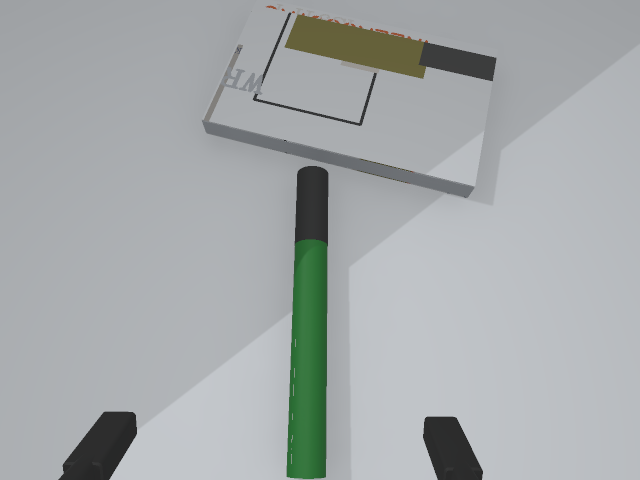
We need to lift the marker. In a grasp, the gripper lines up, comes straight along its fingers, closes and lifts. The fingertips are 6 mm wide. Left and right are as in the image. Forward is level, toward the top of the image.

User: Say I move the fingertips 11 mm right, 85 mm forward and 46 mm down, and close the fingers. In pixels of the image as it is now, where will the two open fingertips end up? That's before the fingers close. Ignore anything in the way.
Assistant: (220, 234) and (409, 238)

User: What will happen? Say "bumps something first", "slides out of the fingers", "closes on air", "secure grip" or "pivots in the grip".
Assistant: secure grip

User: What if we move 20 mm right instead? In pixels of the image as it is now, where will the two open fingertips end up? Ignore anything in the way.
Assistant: (201, 423) and (486, 427)

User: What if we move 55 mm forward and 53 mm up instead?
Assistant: (96, 189) and (451, 196)

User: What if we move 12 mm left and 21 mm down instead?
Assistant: (123, 423) and (375, 427)
